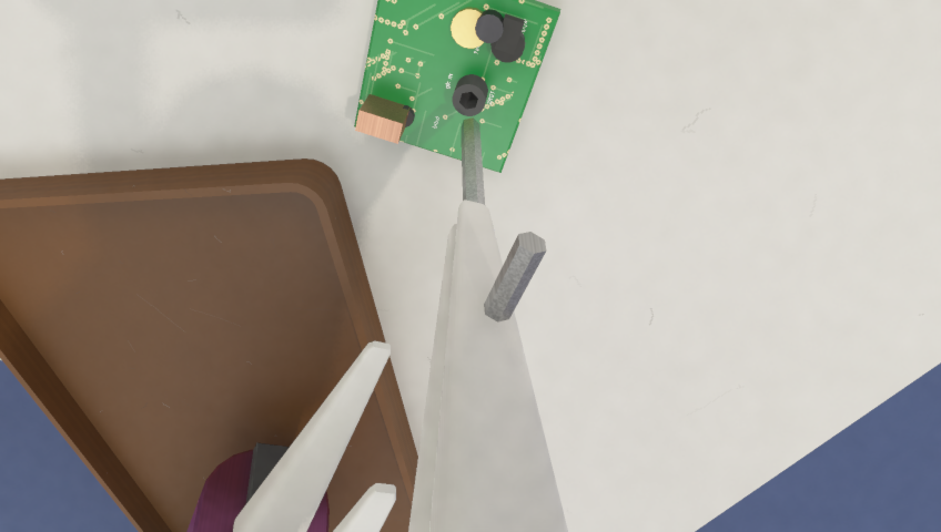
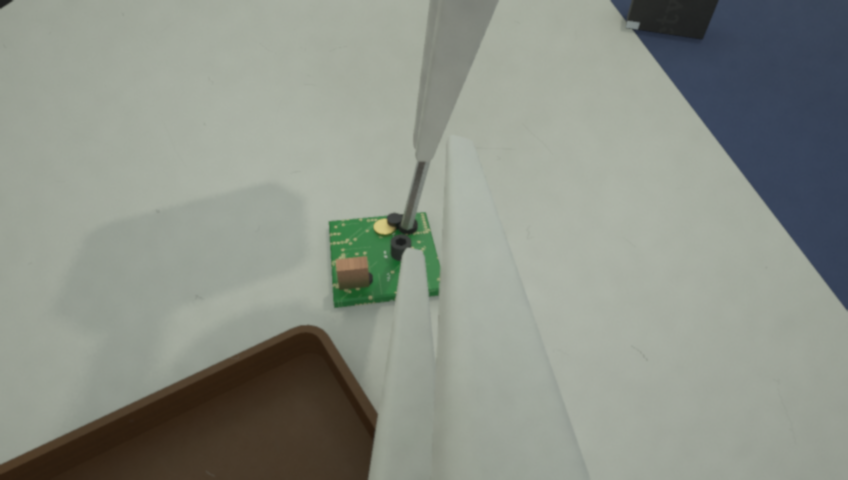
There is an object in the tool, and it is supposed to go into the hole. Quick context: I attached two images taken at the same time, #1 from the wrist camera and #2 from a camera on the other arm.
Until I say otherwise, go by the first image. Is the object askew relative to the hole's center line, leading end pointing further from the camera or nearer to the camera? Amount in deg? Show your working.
Leading end at (470, 125)
20 mm back along its center line: (473, 185)
If it were straight, that would be at (456, 173)
The difference has a component of 7.9 px further from the camera
At about 4.88 px/mm, that's 7.9 / 4.88 = 1.6 mm
Its tail end leans asin(1.6 / 20) = 5° that way, so its leading end points nearer to the camera
So: nearer, 5°
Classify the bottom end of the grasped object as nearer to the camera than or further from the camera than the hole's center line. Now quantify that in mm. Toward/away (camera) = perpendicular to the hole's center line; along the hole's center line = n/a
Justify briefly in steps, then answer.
The first image: leading end at (470, 125), hole at (468, 100)
The second image: leading end at (406, 225), hole at (400, 241)
Let g be the gap along the axis, d the offset away from the first image's camera, and s the offset to the right in the first image
s ≈ 1.7 mm
In the first image it looks 4.5 mm out along the axis: 0.4 g + 0.92 d - 0.01 s = 4.5
In the second image it looks 5.1 mm out along the axis: 0.72 g - 0.69 d + 0.1 s = 5.1
Solving: g = 8.2 mm, d = 1.4 mm
So: further, 1.4 mm
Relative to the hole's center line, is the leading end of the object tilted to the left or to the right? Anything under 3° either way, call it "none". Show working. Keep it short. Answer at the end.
Leading end at (470, 125)
20 mm back along its center line: (473, 185)
If it were straight, that would be at (456, 173)
The difference has a component of 19.1 px to the right
At about 5.61 px/mm, that's 19.1 / 5.61 = 3.4 mm
Its tail end leans asin(3.4 / 20) = 10° that way, so its leading end points to the left
So: left
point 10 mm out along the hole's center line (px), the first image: (462, 120)
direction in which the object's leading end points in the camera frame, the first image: [-0.01, -0.70, 0.71]
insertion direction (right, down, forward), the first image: [0.13, -0.60, 0.79]
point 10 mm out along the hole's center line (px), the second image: (400, 219)
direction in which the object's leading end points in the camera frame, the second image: [-0.21, 0.67, 0.71]
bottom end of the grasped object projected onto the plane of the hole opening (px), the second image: (406, 244)
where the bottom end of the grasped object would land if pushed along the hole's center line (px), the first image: (474, 108)
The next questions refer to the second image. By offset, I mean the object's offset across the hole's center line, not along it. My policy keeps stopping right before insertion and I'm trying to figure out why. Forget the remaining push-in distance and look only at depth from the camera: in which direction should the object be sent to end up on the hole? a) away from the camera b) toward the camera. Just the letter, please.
a
